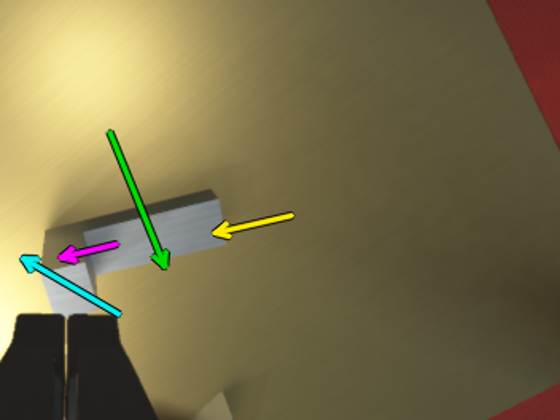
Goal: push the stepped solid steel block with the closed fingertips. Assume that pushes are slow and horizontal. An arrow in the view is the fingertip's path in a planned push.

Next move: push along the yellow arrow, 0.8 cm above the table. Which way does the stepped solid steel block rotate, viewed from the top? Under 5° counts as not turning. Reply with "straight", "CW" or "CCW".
straight
